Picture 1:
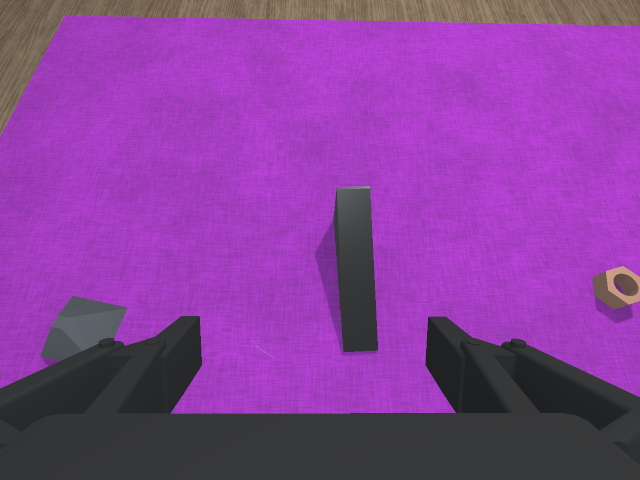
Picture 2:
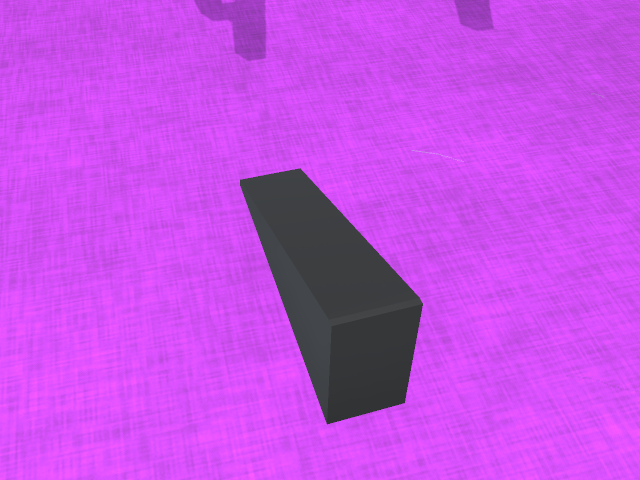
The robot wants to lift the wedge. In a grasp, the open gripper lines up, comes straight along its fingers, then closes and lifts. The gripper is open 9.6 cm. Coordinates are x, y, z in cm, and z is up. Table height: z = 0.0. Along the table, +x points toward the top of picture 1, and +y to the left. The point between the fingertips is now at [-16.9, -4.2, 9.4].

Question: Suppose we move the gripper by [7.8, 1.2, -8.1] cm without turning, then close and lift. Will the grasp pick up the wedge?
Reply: No

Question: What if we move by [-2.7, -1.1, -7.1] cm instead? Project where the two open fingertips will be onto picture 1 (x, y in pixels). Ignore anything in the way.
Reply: [249, 411] and [416, 411]

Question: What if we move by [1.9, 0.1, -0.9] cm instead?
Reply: [210, 303] and [413, 304]

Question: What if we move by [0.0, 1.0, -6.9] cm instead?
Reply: [217, 361] and [377, 361]

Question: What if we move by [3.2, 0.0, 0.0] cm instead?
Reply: [211, 269] and [417, 270]
